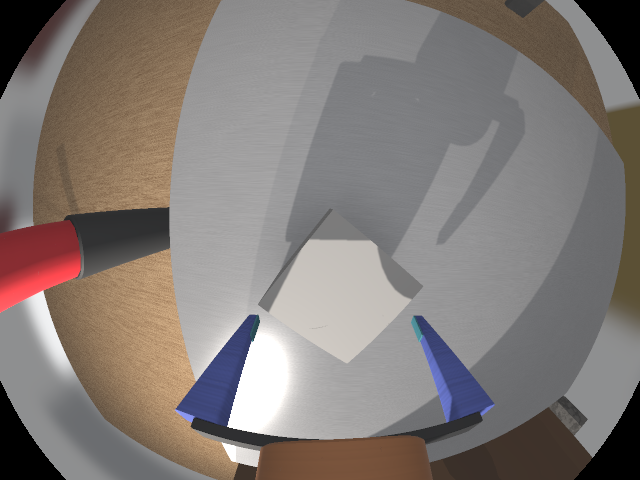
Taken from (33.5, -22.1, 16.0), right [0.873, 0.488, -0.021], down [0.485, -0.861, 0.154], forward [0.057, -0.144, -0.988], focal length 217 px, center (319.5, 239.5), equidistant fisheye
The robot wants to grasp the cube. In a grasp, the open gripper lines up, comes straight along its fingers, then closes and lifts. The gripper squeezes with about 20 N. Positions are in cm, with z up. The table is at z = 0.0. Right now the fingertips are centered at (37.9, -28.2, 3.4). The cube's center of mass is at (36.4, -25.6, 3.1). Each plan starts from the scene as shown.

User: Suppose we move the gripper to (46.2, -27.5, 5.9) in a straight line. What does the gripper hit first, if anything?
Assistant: Nothing

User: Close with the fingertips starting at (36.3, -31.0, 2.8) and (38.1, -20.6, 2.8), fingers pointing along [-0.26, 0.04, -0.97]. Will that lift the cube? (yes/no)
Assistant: yes

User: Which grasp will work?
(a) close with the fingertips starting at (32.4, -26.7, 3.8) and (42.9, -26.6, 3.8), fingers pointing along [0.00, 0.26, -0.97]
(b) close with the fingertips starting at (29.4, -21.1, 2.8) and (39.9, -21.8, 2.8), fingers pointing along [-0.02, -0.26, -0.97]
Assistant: (a)

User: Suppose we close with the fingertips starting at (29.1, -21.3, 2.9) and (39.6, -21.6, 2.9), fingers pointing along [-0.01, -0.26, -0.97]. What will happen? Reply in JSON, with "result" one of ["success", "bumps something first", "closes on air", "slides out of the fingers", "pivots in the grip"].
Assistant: {"result": "closes on air"}

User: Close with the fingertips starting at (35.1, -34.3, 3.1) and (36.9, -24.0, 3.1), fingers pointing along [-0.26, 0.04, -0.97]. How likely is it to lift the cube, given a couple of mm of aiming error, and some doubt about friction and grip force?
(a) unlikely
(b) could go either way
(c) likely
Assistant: a

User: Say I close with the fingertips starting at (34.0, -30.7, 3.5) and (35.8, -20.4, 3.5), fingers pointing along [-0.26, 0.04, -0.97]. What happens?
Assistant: It's held firmly, and lifts cleanly.

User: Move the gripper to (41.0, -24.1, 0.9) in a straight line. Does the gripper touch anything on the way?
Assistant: Yes

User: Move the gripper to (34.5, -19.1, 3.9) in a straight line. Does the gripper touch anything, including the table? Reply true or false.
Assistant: false

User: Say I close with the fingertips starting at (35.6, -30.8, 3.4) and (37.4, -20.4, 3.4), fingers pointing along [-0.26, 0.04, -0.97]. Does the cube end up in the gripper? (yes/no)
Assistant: yes

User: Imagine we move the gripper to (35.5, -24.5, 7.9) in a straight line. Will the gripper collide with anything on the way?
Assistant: No

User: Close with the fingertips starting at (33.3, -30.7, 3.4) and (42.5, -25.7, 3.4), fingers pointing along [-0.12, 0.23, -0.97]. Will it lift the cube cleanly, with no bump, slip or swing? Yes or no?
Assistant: No

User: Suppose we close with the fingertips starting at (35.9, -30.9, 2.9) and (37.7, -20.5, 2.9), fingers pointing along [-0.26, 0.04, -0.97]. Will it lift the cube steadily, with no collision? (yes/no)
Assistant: yes
